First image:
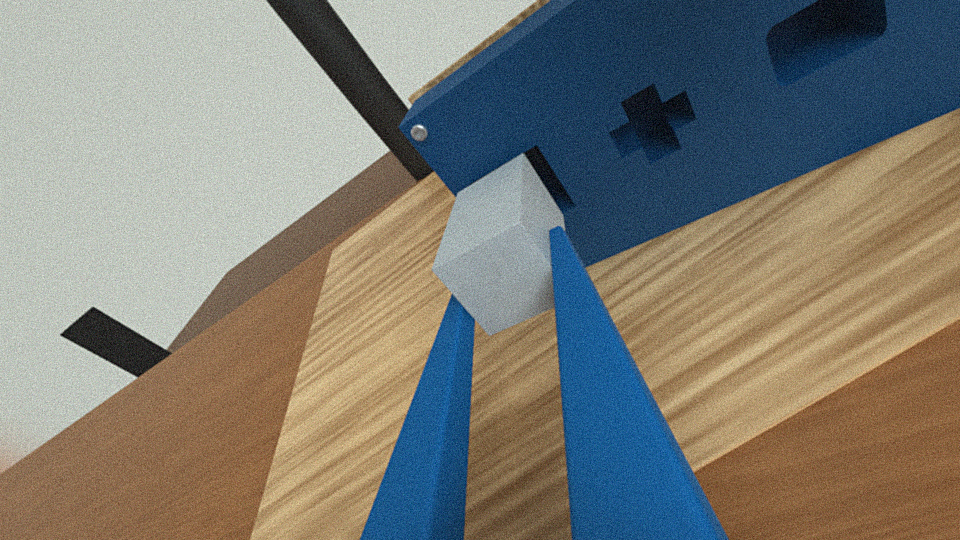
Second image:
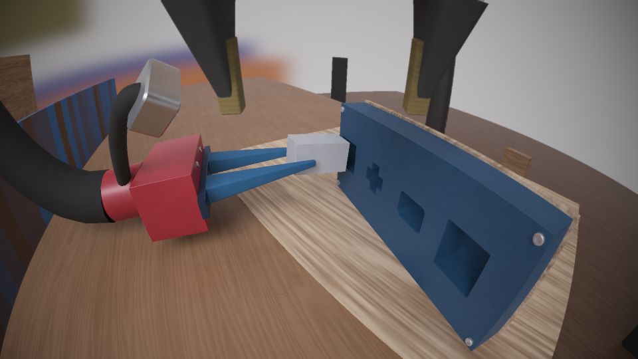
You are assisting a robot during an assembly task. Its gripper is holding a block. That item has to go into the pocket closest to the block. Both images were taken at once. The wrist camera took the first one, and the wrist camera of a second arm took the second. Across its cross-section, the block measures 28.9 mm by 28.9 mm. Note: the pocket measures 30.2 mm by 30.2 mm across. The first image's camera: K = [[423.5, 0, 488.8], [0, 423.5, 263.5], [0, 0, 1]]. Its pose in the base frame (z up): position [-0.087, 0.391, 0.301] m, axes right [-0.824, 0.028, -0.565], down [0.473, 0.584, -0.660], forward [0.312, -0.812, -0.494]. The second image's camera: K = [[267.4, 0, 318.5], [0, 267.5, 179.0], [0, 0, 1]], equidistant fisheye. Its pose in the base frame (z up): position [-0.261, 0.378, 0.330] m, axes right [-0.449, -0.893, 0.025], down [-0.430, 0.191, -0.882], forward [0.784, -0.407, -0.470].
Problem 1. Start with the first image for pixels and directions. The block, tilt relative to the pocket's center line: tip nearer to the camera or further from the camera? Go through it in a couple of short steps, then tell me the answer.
If it were straight, the block would be seen about 32° from end-on
It's seen about 26° from end-on
Its back end leans 32 - 26 = 6° nearer to the camera, so its tip points further from the camera
Answer: Further
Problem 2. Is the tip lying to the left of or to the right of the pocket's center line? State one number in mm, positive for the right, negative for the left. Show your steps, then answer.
Tip at (510, 204), pocket at (522, 195)
Gap along the axis ≈ 6.4 mm
Pushed straight in, it lands at (511, 195)
Its miss has a component of 11.6 px to the left
Scale that way ≈ 2.57 px/mm
Offset = 11.6 / 2.57 = 4.5 mm
Answer: -4.5
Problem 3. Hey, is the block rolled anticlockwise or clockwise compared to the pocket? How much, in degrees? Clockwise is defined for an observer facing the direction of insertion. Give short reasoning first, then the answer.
Across its tip, its midline runs from (479, 221) to (544, 185)
Matched to the pocket, that would run from (479, 221) to (544, 185)
So it's rolled about 0°
Answer: 0 deg
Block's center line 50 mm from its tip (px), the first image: (503, 282)
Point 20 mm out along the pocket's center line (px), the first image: (521, 224)
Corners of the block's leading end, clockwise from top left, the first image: (457, 192), (523, 152), (563, 215), (499, 248)
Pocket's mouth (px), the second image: (348, 155)
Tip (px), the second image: (340, 151)
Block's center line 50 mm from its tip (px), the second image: (292, 154)
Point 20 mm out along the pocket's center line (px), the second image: (329, 157)
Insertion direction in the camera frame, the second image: [0.94, -0.13, 0.30]
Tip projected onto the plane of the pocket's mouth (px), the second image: (346, 151)
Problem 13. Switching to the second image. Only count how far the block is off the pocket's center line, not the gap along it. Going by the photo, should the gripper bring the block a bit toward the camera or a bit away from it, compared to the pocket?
A bit toward the camera, 2.3 mm.
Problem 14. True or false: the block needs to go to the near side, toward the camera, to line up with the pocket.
True
